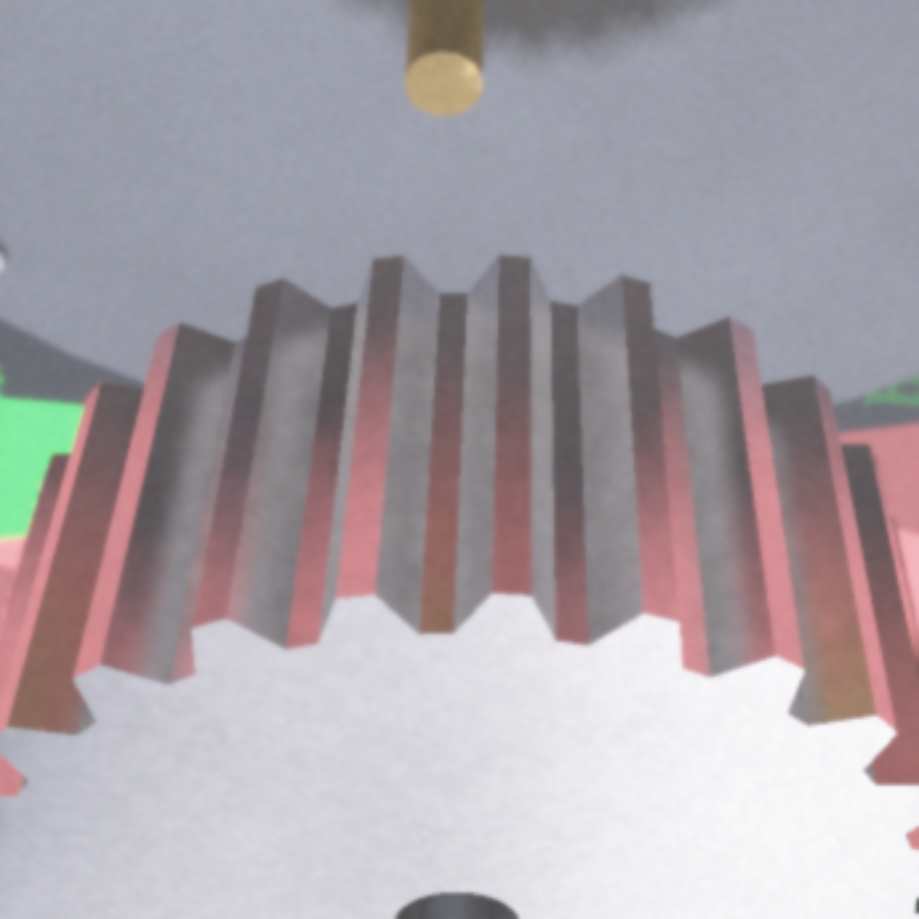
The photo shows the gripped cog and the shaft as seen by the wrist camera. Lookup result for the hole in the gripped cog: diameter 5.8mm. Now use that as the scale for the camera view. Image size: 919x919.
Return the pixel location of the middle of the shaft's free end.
(443, 84)
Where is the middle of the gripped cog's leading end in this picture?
(468, 585)
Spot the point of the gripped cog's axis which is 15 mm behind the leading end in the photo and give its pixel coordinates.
(460, 832)
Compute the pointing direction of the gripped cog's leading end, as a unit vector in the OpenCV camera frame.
[-0.01, -0.64, 0.77]
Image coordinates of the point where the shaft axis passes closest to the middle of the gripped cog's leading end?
(425, 564)
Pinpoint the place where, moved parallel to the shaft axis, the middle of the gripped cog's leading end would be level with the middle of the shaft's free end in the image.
(476, 105)
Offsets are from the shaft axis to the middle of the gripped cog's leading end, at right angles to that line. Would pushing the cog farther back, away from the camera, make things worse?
Yes
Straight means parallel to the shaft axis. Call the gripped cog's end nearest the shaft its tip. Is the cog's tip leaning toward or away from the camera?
It's leaning away from the camera.
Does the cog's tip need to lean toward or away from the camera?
It needs to lean toward the camera.
